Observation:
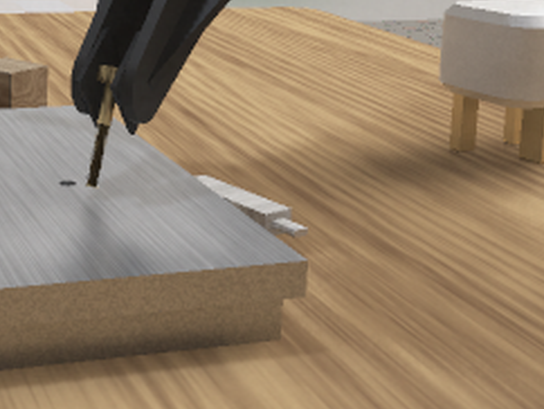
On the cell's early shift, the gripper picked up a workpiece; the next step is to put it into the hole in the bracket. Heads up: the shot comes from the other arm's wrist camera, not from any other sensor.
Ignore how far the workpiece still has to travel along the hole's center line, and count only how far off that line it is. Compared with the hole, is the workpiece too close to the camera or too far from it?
Too close

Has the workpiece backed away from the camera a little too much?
No

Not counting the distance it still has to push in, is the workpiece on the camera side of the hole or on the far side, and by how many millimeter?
On the camera side, 9 mm.

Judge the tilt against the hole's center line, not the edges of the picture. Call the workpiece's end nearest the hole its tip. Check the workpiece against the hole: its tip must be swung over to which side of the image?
Right

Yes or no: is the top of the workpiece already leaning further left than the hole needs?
no

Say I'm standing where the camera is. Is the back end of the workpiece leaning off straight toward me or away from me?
Away

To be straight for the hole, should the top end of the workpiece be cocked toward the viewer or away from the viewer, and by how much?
Toward the viewer, 19°

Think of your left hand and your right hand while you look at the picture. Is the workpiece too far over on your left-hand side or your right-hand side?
It's too far over on the right-hand side.

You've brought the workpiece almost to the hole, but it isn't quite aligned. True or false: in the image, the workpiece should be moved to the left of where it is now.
True
